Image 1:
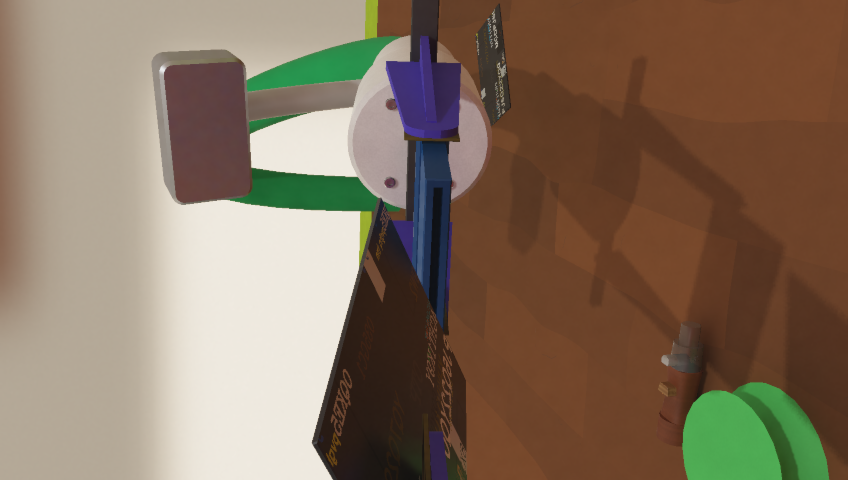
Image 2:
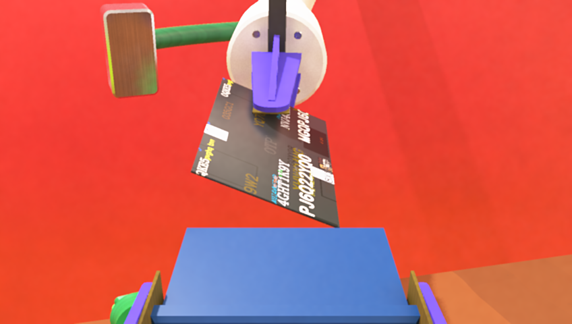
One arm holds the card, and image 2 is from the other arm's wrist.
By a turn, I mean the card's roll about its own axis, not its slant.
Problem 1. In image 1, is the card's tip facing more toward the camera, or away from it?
Away
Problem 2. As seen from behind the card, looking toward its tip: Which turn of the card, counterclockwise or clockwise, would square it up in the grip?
Clockwise
